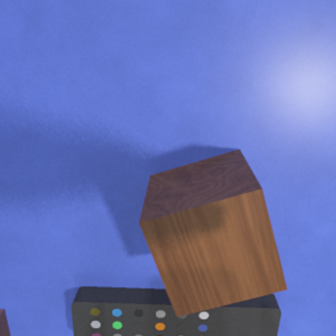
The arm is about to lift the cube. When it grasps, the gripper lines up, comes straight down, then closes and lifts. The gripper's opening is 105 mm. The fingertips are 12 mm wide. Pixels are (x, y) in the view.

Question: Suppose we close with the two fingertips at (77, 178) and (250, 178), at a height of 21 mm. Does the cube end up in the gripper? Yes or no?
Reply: No
